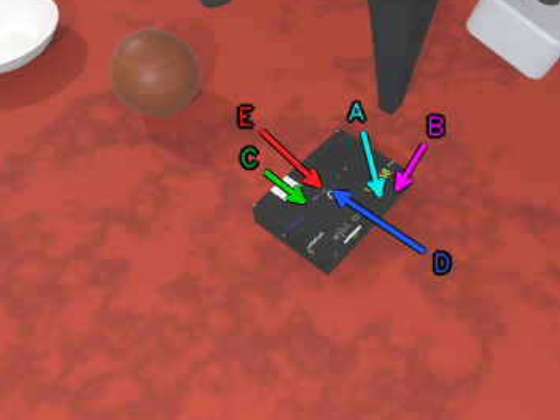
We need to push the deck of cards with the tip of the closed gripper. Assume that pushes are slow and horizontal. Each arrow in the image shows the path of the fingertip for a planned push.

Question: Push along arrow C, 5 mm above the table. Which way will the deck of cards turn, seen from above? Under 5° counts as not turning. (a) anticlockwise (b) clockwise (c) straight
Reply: a
